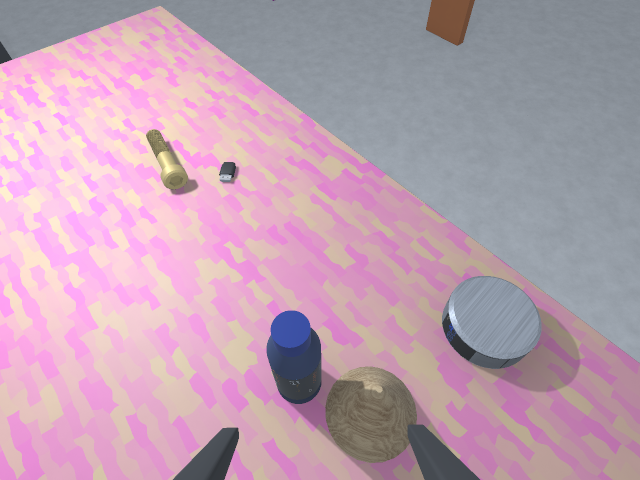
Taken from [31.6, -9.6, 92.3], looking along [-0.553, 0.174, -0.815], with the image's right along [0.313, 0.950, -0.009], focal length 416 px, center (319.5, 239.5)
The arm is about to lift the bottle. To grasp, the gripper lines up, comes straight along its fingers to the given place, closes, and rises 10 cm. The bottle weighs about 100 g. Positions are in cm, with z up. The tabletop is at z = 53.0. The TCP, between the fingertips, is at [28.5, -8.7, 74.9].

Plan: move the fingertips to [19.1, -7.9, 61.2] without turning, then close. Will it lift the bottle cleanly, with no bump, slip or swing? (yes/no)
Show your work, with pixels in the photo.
Open fingertips: [252, 341] and [336, 340]
Their height above the table: 8.2 cm
Way in: clear.
The fingers overlap it by 3.8 cm from their tips.
Width at the pads: 4.1 cm
Once gripped, the pads press on it about 5° from head-on.
Weight: about 100 g
Center of mass: [295, 361]
The pads can hold that.
Answer: yes
